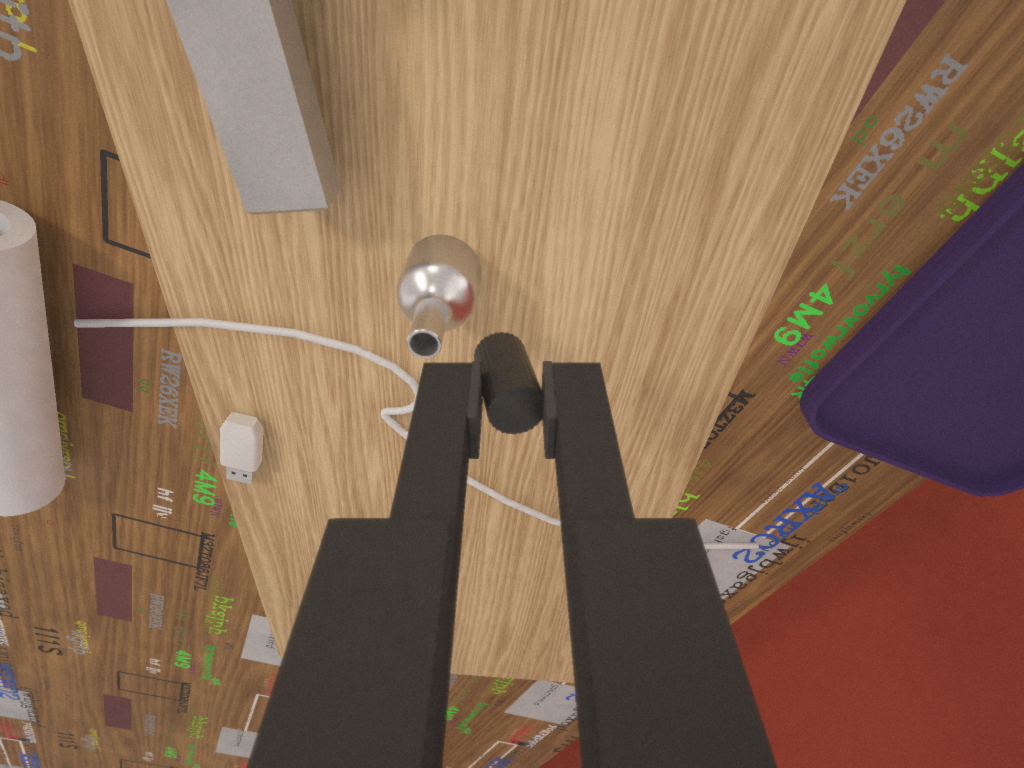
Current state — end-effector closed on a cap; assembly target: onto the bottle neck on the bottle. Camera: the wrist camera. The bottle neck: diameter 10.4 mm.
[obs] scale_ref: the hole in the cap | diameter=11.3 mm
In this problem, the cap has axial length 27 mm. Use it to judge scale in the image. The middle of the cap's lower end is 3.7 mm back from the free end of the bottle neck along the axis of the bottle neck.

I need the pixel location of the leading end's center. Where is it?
[499, 354]
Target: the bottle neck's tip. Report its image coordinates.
[424, 344]
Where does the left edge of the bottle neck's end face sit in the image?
[406, 341]
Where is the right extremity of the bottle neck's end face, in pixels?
[441, 347]
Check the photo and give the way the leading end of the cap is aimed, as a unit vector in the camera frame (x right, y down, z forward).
[-0.18, -0.56, 0.81]
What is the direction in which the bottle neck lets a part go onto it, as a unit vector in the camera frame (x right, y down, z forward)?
[0.03, -0.62, 0.78]
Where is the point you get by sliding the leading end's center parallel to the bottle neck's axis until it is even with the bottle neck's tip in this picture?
[500, 347]
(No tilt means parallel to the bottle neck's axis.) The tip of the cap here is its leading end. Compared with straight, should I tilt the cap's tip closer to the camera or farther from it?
Closer to the camera.
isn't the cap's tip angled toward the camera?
no
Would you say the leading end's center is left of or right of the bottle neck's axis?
Right
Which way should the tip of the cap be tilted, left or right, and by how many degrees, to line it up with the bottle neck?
Right, 11 degrees
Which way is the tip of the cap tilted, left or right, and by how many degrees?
Left, 11 degrees
